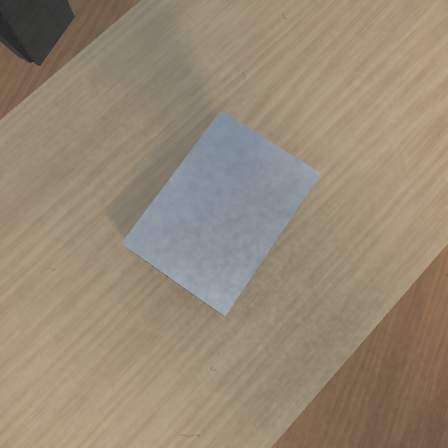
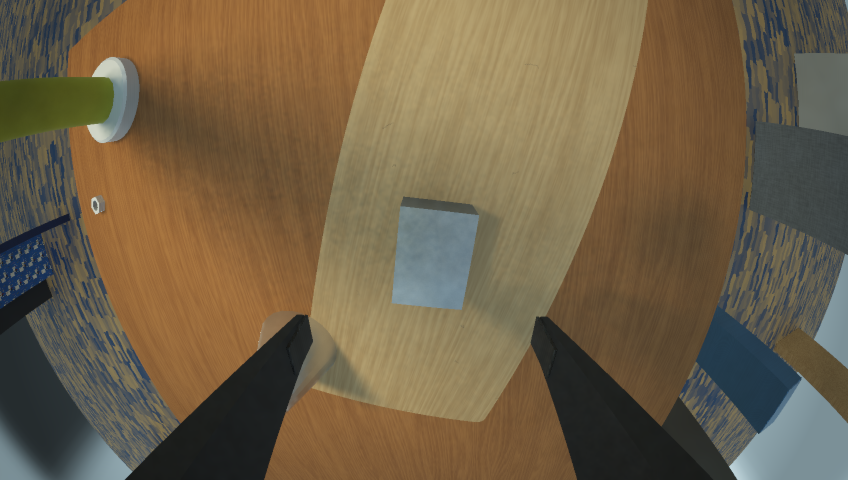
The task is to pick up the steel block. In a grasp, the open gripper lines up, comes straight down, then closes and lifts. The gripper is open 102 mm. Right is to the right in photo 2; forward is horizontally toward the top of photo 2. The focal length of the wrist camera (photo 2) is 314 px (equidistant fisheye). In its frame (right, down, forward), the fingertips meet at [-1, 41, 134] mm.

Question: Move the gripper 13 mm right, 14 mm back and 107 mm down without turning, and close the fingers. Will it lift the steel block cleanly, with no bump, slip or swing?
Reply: Yes.

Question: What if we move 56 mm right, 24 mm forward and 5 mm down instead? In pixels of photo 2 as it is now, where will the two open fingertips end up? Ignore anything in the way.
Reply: [433, 279] and [637, 274]

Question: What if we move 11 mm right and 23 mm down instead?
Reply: [344, 303] and [539, 303]

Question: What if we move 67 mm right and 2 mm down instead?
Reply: [458, 329] and [643, 315]

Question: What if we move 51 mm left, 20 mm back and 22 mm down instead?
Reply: [249, 327] and [422, 338]

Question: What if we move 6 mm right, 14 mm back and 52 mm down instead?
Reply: [349, 300] and [514, 300]

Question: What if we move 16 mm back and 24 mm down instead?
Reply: [328, 327] and [515, 328]

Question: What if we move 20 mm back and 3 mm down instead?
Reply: [319, 357] and [524, 358]
